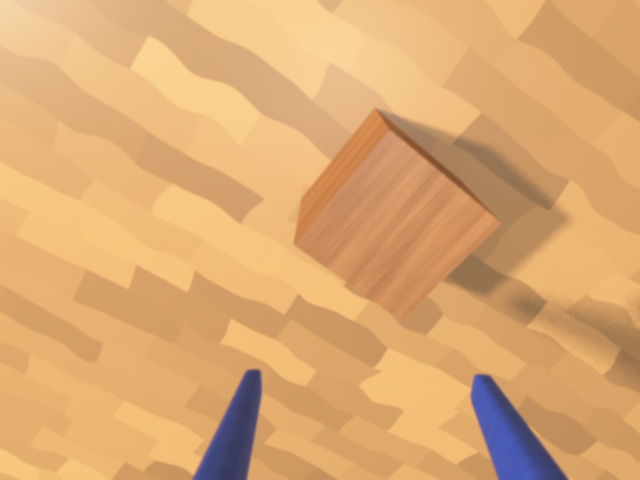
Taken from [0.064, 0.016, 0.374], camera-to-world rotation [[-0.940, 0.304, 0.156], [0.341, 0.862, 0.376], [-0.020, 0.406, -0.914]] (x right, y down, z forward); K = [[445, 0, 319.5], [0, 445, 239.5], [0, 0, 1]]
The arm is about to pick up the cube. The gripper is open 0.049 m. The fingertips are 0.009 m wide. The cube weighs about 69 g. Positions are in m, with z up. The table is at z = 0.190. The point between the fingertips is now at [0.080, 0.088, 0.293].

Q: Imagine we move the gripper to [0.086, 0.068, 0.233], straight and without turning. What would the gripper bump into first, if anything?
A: The cube

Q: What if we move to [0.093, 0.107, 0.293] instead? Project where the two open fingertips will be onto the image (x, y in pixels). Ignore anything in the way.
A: [245, 451] and [438, 456]

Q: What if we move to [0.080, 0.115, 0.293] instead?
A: [303, 461] and [494, 466]

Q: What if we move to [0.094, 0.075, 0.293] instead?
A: [185, 356] and [399, 361]

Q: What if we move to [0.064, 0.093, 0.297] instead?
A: [337, 394] and [557, 399]

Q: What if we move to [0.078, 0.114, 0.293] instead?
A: [309, 456] and [502, 460]

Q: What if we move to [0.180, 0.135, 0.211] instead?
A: [131, 388] and [234, 390]

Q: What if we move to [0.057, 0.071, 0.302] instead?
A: [331, 323] and [587, 328]

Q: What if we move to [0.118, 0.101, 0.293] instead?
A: [147, 456] and [337, 461]
